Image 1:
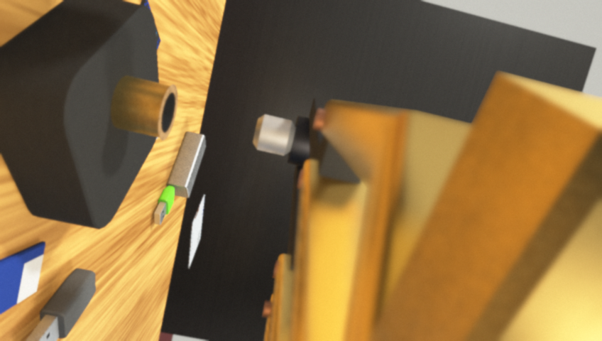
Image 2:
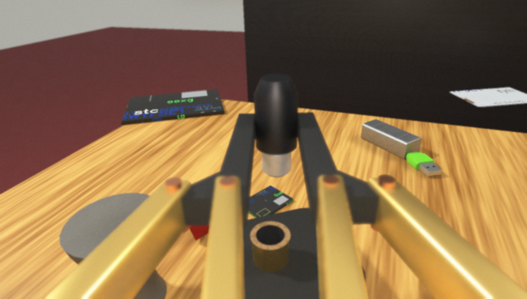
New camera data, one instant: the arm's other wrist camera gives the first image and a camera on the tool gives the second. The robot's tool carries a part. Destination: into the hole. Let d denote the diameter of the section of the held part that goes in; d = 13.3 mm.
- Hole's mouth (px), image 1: (168, 112)
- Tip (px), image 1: (255, 130)
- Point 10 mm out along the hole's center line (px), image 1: (198, 119)
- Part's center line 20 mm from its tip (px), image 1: (308, 142)
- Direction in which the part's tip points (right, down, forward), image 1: [-0.97, -0.22, -0.09]
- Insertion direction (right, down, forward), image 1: [-0.97, -0.22, -0.09]
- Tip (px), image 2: (276, 171)
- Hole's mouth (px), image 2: (270, 234)
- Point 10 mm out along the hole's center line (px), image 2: (269, 218)
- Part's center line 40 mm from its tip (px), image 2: (275, 87)
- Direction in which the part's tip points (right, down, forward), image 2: [0.02, 0.88, 0.47]
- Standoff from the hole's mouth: 29.1 mm
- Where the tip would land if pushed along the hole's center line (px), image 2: (277, 221)
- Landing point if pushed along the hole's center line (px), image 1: (176, 112)
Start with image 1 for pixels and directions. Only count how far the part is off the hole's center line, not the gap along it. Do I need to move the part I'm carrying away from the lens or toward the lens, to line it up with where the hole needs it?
I need to move it toward the lens.
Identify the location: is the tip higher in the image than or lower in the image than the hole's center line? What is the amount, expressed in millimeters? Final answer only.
Higher, 0.6 mm
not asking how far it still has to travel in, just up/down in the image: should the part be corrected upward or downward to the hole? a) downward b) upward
a
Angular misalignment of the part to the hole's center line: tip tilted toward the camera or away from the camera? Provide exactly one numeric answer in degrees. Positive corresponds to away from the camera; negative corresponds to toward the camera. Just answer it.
0
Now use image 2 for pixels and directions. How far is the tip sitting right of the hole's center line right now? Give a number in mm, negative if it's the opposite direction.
+3.4
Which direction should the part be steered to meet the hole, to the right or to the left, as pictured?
It should be steered to the left.
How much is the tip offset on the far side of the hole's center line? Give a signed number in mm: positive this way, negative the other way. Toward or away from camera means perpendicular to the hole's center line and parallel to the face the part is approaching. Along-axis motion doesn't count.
+9.4
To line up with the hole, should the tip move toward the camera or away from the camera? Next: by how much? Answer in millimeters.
Toward, 9.4 mm
